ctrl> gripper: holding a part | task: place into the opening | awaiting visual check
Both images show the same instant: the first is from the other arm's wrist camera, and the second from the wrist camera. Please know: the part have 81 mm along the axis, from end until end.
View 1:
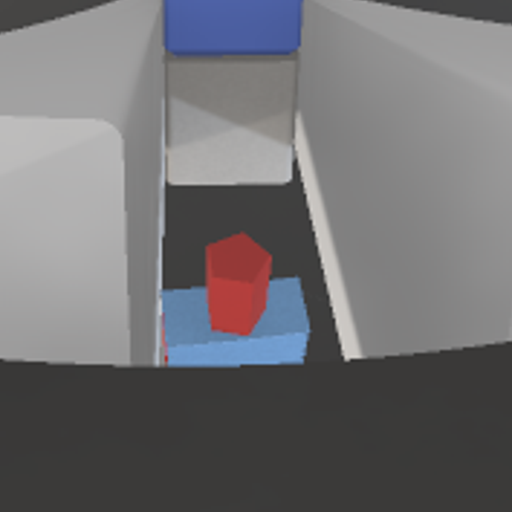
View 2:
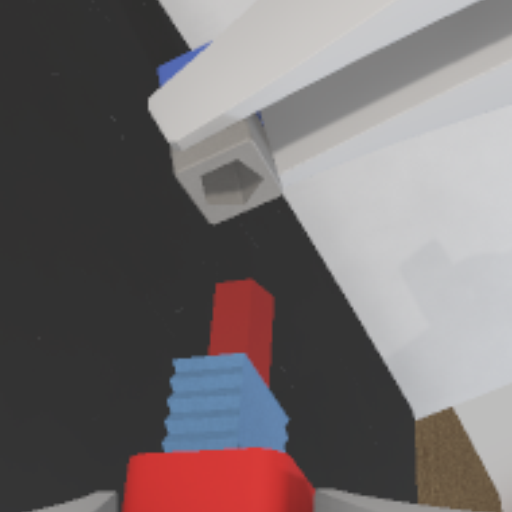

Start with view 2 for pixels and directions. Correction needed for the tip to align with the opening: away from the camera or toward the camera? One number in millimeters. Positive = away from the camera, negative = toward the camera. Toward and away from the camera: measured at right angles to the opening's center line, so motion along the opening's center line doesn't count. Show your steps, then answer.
View 2: tip at (242, 294), opening at (230, 184)
View 1: tip at (237, 258), opening at (226, 151)
Let g be the gap along the axis, d the offset away from view 2's camera, and s the offset to the right in view 2
s ≈ -2.4 mm
In view 2 it looks 19.8 mm out along the axis: 0.69 g + 0.72 d + 0.01 s = 19.8
In view 1 it looks 18.5 mm out along the axis: 0.8 g - 0.2 d + 0.56 s = 18.5
Solving: g = 25.6 mm, d = 3.0 mm
Answer: -3.0
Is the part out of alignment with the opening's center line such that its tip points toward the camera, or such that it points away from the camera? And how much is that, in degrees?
Toward, 5 degrees
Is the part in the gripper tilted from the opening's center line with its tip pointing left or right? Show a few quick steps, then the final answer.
Tip at (242, 294)
30 mm back along its center line: (229, 448)
If it were straight, that would be at (272, 437)
The difference has a component of 45.0 px left
At about 6.16 px/mm, that's 45.0 / 6.16 = 7.3 mm
Its back end leans asin(7.3 / 30) = 14° that way, so its tip points right
Answer: Right
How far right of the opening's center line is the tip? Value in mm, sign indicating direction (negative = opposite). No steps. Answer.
-2.4
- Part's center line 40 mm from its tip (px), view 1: (232, 357)
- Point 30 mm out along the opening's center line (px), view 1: (223, 290)
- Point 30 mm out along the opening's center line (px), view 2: (257, 300)
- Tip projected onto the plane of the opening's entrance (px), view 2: (221, 198)
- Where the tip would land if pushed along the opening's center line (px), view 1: (241, 138)
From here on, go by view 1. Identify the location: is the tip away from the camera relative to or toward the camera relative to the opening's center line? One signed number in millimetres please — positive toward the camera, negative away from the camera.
-3.3
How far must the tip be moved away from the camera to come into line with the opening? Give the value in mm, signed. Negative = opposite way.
-3.3
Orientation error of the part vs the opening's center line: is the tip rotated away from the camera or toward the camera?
Toward
